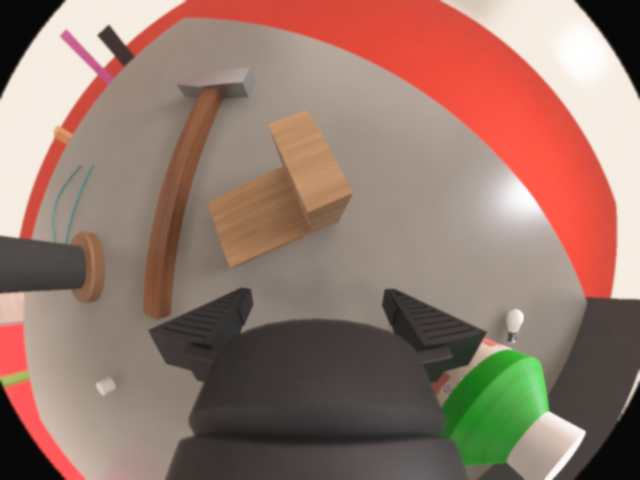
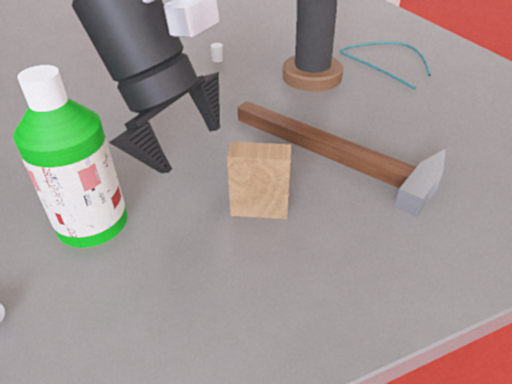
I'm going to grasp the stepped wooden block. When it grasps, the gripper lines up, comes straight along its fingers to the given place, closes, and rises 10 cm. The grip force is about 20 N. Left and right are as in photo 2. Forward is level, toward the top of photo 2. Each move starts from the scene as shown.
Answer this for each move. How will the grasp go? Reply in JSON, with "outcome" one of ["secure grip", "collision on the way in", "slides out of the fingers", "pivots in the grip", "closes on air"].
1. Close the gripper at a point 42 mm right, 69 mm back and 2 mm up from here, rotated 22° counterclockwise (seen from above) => {"outcome": "collision on the way in"}
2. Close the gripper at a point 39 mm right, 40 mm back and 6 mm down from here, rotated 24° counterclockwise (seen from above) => {"outcome": "secure grip"}
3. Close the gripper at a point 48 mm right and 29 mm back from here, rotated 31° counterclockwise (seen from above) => {"outcome": "secure grip"}
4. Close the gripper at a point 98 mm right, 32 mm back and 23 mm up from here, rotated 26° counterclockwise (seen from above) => {"outcome": "closes on air"}
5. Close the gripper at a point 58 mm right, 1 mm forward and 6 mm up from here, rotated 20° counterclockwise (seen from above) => {"outcome": "collision on the way in"}
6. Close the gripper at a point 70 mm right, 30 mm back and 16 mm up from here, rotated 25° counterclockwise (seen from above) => {"outcome": "secure grip"}
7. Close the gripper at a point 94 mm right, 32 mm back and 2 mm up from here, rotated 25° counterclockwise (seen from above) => {"outcome": "secure grip"}
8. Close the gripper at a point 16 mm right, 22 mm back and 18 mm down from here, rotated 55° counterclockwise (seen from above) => {"outcome": "closes on air"}
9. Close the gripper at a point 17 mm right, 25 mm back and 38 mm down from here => {"outcome": "collision on the way in"}
